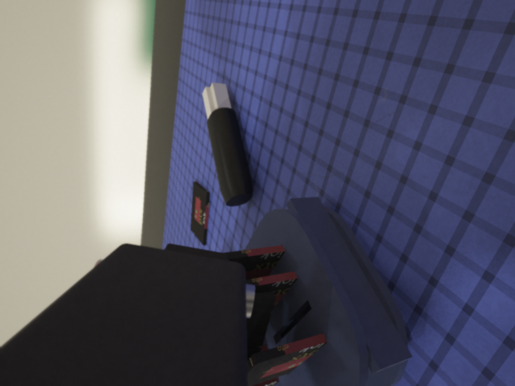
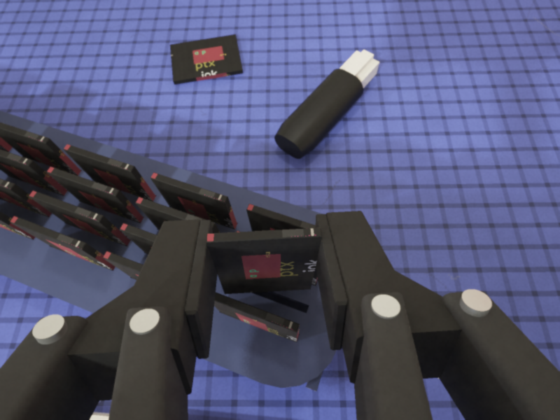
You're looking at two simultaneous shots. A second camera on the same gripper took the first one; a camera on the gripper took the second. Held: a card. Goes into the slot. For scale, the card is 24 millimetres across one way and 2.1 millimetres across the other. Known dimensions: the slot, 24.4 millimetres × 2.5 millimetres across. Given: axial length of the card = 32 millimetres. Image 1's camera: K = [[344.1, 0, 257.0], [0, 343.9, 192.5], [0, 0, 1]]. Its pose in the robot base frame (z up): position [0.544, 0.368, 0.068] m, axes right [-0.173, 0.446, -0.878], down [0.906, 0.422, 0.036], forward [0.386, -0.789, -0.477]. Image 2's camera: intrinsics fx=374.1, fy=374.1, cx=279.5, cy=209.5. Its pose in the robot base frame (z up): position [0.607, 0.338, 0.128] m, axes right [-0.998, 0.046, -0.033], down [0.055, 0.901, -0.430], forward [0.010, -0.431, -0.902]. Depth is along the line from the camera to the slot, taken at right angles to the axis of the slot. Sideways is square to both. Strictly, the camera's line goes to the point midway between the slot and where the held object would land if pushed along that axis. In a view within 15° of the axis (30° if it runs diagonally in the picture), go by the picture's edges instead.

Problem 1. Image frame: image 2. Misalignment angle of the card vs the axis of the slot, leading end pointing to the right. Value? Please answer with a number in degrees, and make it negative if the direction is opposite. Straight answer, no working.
-2
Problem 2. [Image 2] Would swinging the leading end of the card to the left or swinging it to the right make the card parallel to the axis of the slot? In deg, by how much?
Right, 2°
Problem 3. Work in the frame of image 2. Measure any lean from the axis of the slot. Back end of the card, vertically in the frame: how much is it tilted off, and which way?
6°, up
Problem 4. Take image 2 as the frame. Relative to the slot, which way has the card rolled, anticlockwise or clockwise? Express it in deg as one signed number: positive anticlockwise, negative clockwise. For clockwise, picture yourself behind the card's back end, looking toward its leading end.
+24
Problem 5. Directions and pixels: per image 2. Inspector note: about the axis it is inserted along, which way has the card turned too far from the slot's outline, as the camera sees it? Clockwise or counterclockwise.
counterclockwise
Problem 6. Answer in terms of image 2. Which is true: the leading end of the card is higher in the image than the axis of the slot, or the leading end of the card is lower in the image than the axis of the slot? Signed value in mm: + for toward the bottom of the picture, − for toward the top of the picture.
0.0
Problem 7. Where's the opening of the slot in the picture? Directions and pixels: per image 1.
[290, 323]
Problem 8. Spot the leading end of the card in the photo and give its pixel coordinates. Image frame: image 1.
[264, 330]
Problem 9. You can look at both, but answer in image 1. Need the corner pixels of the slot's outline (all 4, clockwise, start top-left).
[307, 299], [311, 308], [276, 344], [273, 336]
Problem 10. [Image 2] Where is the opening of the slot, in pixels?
[269, 295]
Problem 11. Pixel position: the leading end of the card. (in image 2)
[267, 288]
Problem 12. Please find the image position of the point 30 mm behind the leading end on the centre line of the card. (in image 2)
[264, 239]
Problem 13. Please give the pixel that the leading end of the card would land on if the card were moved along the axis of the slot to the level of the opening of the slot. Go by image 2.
[269, 295]
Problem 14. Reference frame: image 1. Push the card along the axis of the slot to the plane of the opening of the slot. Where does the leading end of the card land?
[290, 323]
